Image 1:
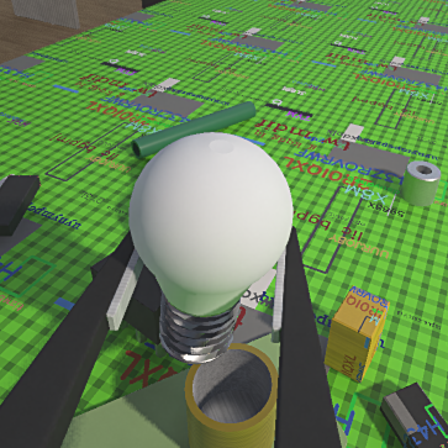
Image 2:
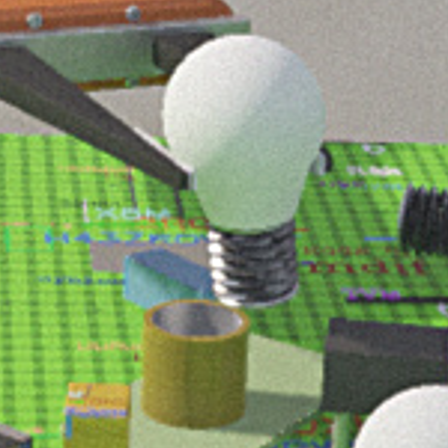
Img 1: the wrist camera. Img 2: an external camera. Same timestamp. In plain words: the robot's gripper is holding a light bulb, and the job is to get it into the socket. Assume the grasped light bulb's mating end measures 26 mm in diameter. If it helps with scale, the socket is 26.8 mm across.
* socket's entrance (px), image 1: [232, 383]
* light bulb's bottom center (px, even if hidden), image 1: [196, 332]
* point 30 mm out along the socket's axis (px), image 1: [233, 326]
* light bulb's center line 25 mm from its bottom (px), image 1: [203, 283]
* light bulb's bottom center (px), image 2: [256, 292]
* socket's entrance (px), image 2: [196, 319]
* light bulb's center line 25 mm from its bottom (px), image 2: [251, 214]
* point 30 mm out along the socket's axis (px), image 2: [200, 225]
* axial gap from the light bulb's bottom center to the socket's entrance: 11.0 mm
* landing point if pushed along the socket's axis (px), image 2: [254, 326]
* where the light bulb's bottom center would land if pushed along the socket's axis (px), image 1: [197, 352]
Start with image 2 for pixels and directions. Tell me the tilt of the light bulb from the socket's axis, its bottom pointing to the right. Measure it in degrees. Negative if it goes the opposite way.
6
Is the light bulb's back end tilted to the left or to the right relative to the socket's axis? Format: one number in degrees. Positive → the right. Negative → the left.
-6
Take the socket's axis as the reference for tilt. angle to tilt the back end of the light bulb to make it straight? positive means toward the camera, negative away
-3°
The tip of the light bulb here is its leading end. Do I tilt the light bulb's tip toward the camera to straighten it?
Yes.
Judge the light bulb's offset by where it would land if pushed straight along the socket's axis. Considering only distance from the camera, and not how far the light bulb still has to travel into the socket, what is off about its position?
It is too close to the camera
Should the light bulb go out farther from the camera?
Yes
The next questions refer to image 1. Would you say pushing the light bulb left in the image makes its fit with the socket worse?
Yes
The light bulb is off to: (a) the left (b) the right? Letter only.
a
